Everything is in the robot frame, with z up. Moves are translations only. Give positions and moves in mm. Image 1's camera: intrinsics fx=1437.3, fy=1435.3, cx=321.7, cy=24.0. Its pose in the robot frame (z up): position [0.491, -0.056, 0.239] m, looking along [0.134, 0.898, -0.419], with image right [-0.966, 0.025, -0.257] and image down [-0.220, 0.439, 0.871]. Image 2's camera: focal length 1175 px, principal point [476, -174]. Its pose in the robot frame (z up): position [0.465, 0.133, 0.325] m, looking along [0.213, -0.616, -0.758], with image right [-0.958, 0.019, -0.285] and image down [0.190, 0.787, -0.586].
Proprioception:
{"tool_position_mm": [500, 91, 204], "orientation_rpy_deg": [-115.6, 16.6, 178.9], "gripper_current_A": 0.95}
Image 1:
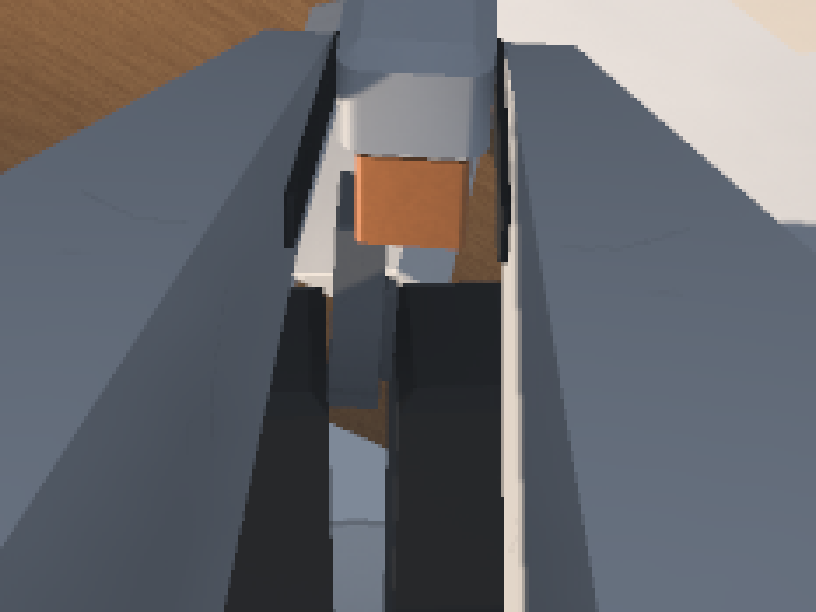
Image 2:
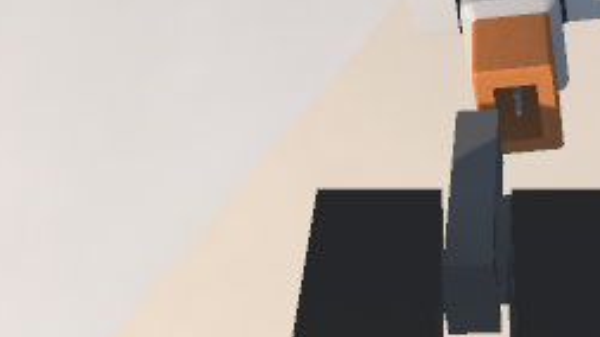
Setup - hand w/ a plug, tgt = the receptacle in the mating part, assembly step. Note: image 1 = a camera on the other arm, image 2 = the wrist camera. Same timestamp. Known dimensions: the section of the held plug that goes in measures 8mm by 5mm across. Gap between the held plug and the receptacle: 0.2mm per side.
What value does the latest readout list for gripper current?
0.95 A
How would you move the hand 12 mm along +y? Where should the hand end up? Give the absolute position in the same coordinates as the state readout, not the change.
[500, 103, 204]
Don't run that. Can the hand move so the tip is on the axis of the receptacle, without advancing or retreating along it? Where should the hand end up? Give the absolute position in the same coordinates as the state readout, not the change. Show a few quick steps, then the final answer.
Now at [500, 91, 204]
Move by [-5, -1, 0]
x: 500 - 5 = 495
y: 91 - 1 = 90
z: 204 + 0 = 204
Answer: [495, 90, 204]
